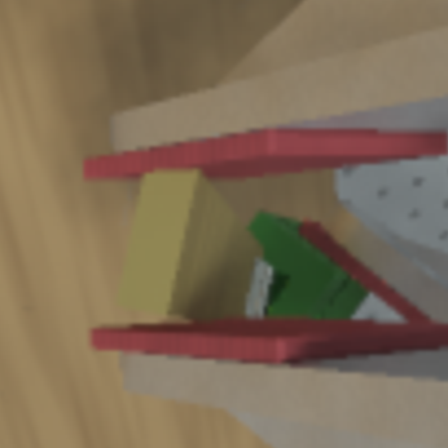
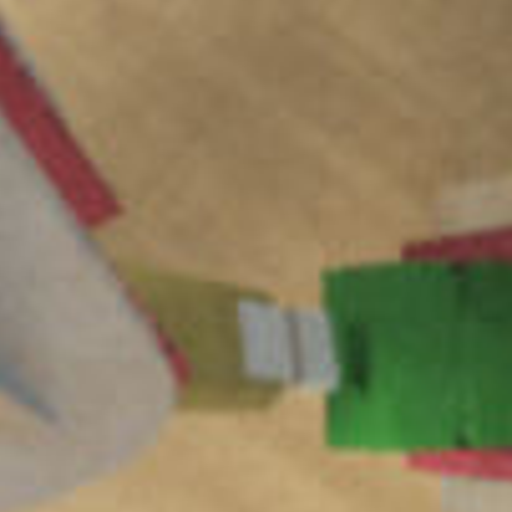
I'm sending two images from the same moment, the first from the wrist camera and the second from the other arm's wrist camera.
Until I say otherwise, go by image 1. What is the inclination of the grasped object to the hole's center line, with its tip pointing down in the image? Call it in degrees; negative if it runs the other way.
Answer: 7

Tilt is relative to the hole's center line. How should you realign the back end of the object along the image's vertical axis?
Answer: Tilt it down

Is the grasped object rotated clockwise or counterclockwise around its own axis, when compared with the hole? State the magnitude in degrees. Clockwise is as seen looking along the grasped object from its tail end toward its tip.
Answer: counterclockwise, 28 degrees

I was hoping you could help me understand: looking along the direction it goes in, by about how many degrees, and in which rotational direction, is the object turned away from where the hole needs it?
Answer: 28° counterclockwise

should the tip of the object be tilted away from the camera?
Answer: no

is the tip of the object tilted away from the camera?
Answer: yes
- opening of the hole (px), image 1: x=259, y=292
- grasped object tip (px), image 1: x=252, y=292
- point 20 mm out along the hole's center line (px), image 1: x=200, y=287
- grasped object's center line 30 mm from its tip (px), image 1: x=178, y=249
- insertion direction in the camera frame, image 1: [0.32, 0.06, 0.94]
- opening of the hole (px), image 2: x=355, y=358
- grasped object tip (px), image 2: x=324, y=359
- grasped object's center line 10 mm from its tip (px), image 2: x=206, y=345
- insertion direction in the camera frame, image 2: [0.82, -0.02, 0.57]
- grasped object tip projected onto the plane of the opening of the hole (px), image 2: x=356, y=358
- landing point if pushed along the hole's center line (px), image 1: x=260, y=292
